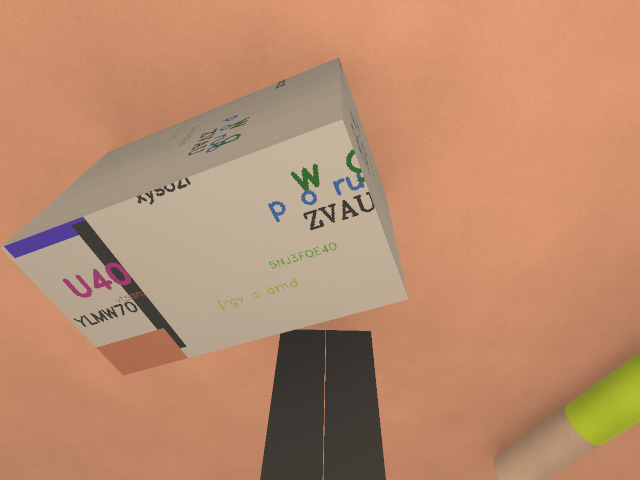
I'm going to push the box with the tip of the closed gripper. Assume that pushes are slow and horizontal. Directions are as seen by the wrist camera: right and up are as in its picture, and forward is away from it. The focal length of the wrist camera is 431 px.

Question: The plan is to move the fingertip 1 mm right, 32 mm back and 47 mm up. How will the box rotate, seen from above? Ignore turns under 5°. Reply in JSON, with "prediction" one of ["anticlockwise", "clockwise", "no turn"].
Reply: {"prediction": "anticlockwise"}
